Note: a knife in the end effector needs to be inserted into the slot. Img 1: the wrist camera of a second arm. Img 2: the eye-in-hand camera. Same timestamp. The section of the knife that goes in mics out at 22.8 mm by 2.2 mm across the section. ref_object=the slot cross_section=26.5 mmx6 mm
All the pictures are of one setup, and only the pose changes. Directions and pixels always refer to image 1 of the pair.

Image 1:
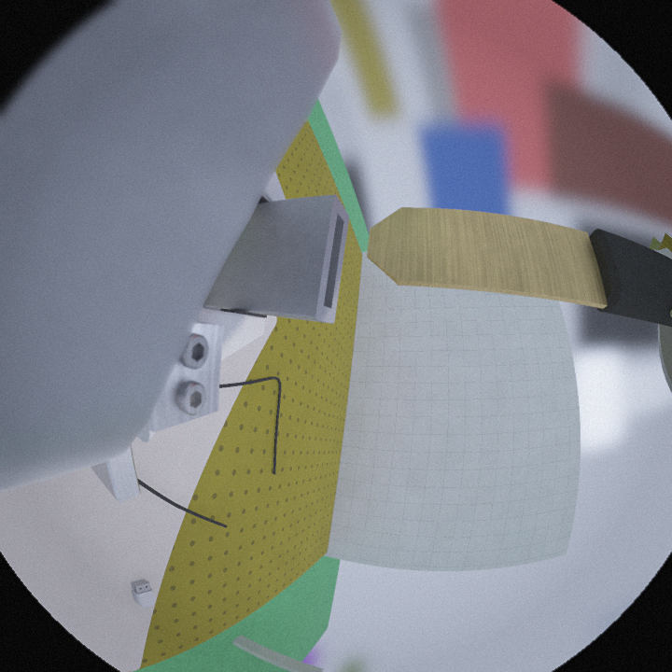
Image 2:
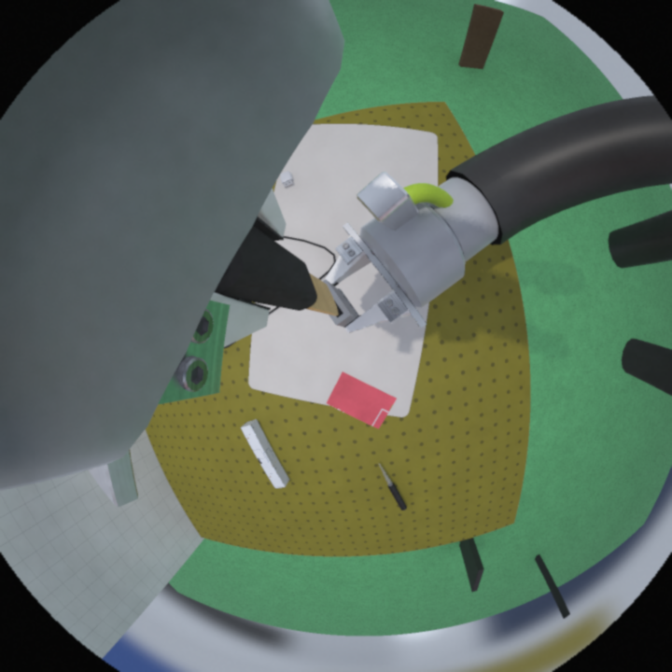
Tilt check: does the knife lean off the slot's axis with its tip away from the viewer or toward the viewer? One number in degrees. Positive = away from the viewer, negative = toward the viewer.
-1

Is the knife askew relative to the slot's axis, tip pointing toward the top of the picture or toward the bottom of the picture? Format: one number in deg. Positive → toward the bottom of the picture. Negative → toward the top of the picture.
3

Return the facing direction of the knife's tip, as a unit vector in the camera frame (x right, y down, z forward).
[-0.94, -0.08, 0.32]

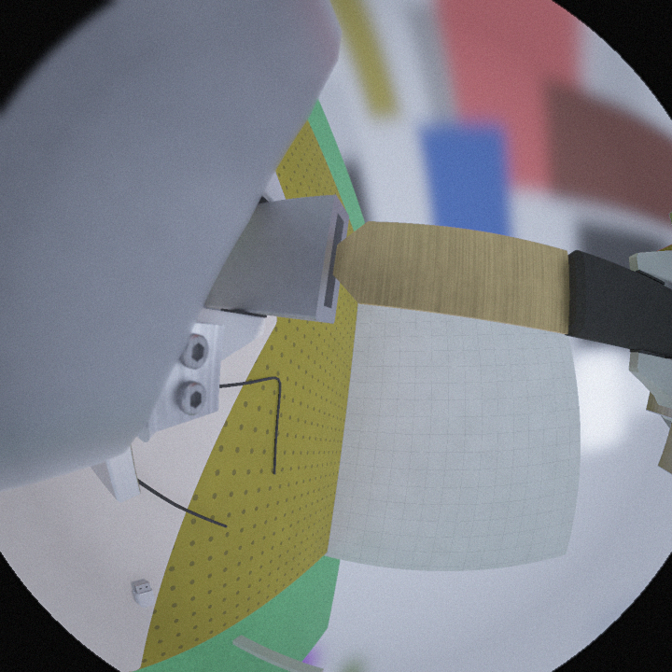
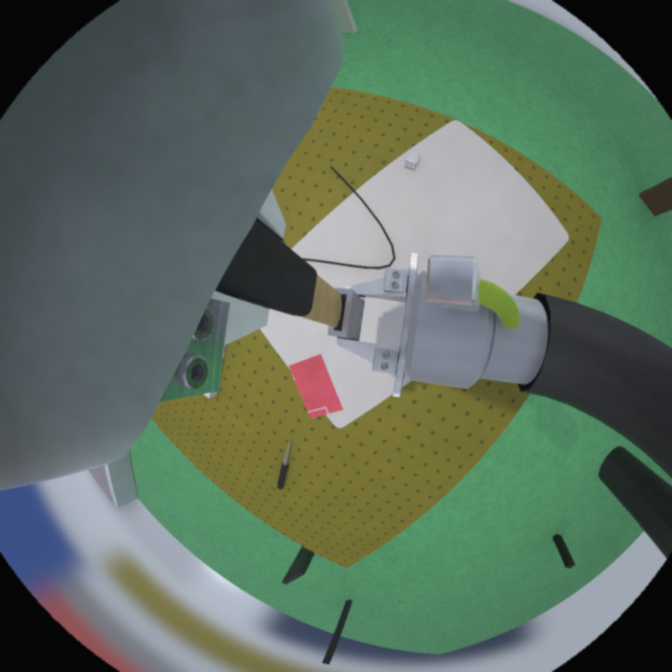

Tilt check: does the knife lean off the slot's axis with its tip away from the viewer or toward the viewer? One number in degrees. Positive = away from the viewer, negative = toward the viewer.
0

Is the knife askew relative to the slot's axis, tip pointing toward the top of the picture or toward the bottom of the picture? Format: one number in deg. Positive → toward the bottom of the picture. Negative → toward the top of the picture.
0

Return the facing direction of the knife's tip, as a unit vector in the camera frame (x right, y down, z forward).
[-0.94, -0.14, 0.32]

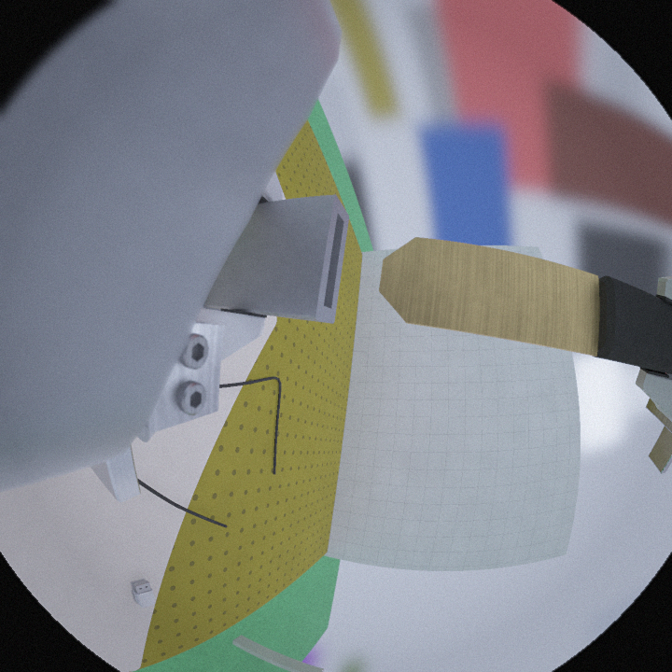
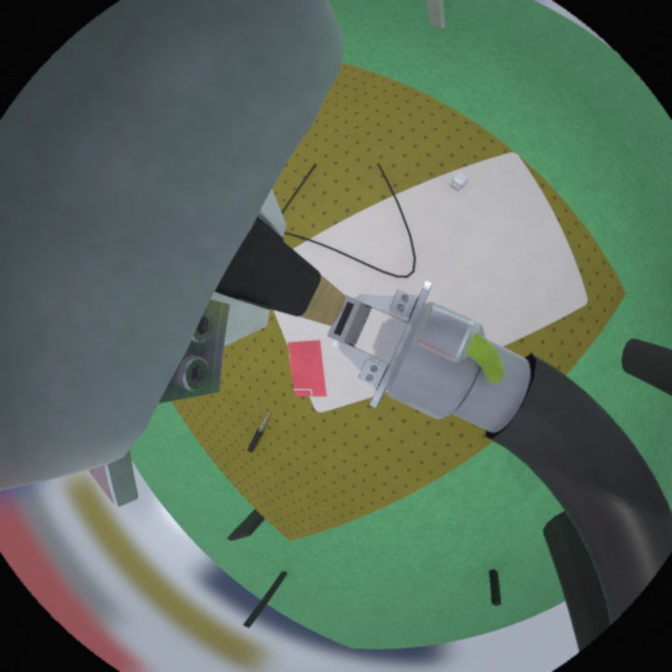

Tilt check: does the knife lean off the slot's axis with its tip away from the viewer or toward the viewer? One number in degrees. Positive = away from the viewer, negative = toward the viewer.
0

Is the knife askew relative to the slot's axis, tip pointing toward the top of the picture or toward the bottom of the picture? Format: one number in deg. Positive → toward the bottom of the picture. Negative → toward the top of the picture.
-1

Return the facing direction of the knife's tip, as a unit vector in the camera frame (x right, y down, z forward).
[-0.94, -0.15, 0.32]

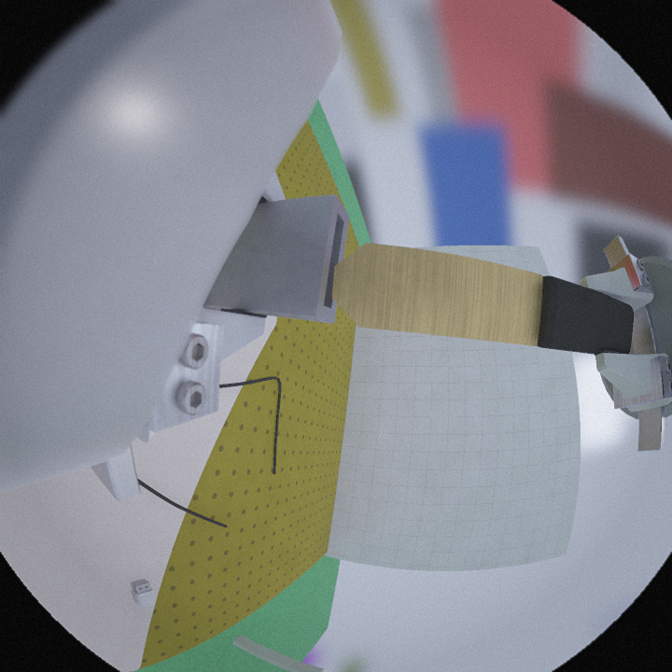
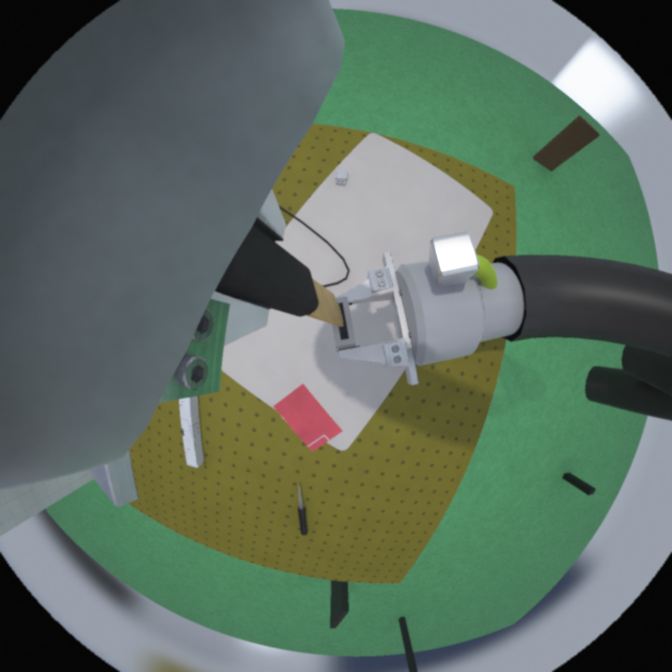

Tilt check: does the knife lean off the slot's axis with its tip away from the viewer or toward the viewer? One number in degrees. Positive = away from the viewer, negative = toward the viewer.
-14

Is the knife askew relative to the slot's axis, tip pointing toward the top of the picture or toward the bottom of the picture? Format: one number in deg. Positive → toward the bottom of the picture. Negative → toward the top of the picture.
-1

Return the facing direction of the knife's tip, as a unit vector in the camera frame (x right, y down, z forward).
[-0.99, -0.10, 0.09]
